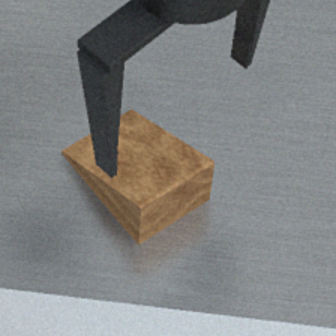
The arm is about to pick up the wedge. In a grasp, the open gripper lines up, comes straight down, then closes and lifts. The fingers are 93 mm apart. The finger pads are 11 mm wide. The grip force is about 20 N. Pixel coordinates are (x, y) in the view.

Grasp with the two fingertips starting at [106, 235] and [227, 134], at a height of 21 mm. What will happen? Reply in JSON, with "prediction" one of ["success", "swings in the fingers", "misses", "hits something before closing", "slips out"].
{"prediction": "success"}
